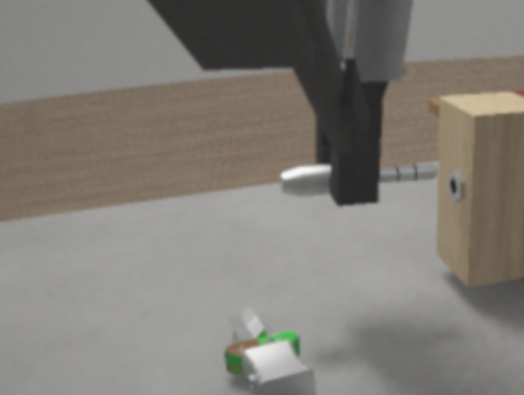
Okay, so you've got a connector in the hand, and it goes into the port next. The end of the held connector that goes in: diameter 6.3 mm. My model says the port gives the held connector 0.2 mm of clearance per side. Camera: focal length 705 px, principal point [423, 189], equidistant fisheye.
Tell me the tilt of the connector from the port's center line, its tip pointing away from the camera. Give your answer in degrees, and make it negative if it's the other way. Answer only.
1.2

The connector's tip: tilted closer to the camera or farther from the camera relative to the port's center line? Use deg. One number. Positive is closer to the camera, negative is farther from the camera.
-1.2

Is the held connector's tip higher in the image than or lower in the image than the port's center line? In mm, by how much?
Higher, 7.0 mm

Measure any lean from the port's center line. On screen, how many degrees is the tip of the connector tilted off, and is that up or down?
1.8°, down

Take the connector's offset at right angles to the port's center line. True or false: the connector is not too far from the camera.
True

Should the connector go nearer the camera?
No
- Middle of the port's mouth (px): [453, 186]
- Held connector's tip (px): [435, 171]
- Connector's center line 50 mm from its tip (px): [314, 180]
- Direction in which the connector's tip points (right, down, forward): [0.93, -0.08, 0.37]
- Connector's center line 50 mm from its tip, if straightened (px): [314, 184]
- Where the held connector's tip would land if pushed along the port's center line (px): [461, 168]
